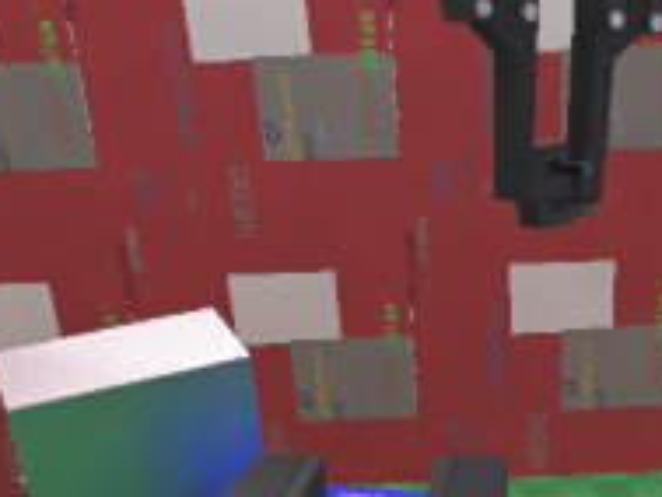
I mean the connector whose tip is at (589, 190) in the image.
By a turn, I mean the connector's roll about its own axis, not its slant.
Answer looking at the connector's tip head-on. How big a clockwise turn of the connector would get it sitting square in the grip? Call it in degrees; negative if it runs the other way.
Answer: +8.6

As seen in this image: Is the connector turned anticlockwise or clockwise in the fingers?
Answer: anticlockwise

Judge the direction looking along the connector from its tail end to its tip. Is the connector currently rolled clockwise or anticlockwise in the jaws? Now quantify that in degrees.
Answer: clockwise, 8.6°
